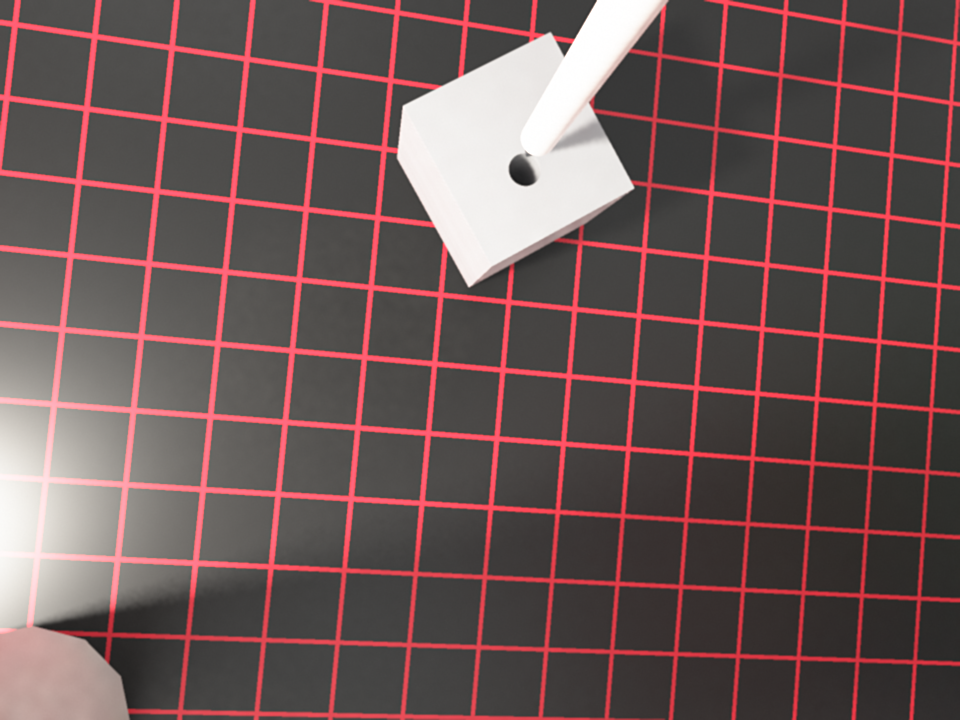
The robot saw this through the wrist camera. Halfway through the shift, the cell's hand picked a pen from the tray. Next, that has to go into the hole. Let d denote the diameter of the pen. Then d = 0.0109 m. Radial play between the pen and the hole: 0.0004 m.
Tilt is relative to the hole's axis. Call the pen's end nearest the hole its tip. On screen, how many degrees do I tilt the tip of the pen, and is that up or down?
3°, down
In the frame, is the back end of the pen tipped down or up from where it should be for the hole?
down
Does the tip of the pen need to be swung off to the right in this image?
No.
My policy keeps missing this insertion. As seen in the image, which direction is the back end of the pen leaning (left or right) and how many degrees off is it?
Left, 2 degrees
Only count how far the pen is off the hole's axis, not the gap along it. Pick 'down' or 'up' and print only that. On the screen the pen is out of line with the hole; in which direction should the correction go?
down
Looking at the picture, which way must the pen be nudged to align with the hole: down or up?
Down
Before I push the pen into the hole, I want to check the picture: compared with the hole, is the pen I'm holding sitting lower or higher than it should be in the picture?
higher
